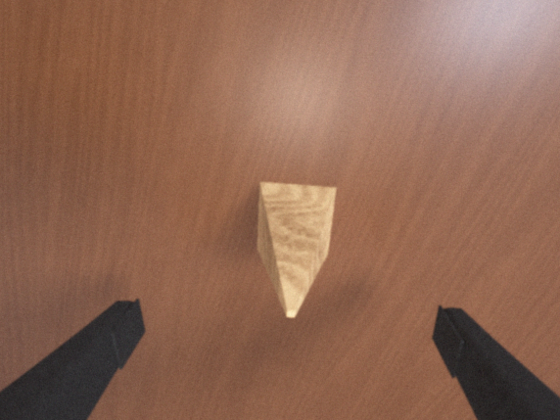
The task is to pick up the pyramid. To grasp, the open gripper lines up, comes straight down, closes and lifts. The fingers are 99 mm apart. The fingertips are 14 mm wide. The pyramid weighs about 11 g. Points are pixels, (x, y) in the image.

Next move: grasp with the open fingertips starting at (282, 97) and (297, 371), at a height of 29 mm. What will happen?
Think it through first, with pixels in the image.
Way in: clear.
The fingers overlap it by 25 mm from their tips.
Width at the pads: 15 mm
Once gripped, the pads press on it about 15° from head-on.
Weight: about 11 g
Center of mass: (294, 236), 0 mm horizontally from the middle of where it's gripped
The pads can hold that.
Answer: It's held firmly, and lifts cleanly.
